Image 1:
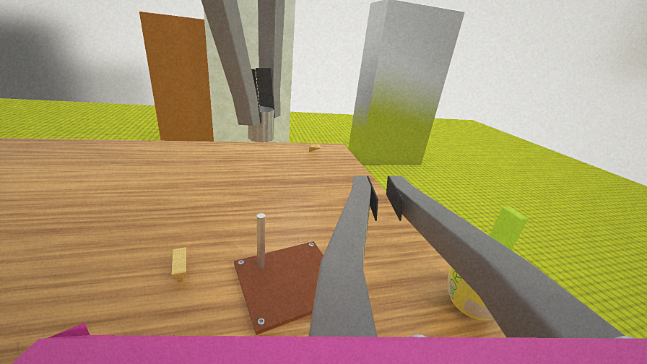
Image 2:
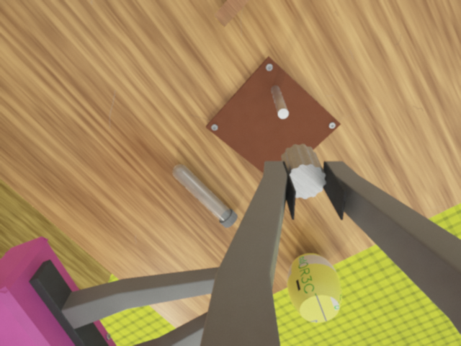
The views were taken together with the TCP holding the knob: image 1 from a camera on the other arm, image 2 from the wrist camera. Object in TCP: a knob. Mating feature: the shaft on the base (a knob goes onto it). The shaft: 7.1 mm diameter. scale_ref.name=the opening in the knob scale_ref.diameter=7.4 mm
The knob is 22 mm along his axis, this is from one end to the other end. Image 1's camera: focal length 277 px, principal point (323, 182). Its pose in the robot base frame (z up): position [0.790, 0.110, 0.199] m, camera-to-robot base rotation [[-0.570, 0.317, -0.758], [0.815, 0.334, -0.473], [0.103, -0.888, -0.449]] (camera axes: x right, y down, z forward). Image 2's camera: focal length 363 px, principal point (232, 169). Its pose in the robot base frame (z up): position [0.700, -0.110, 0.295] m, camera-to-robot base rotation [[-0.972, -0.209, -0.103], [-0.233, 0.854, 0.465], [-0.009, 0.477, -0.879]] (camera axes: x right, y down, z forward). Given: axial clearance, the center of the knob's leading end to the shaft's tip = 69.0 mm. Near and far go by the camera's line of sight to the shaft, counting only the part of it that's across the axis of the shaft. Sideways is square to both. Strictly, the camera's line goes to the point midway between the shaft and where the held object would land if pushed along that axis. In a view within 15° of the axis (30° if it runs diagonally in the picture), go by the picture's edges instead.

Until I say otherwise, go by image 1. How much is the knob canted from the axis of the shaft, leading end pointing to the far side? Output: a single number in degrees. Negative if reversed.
-0.1

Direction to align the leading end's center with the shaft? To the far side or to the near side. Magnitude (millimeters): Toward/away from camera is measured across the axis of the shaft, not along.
0.0 mm
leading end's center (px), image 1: (261, 138)
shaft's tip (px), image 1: (261, 215)
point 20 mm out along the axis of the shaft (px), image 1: (261, 195)
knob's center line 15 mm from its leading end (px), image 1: (261, 118)
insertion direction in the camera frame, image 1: [-0.10, 0.89, 0.45]
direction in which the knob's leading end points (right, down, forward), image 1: [-0.10, 0.89, 0.45]
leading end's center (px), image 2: (298, 160)
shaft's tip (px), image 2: (283, 113)
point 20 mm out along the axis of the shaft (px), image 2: (286, 124)
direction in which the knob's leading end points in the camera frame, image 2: [0.01, -0.48, 0.88]
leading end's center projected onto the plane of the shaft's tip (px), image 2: (283, 113)
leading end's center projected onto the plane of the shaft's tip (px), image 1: (260, 215)

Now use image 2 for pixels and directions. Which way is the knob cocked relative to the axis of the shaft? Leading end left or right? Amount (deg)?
left, 0.1°

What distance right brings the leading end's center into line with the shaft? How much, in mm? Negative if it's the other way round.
0.1

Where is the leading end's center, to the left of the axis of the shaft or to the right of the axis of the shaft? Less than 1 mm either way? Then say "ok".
ok
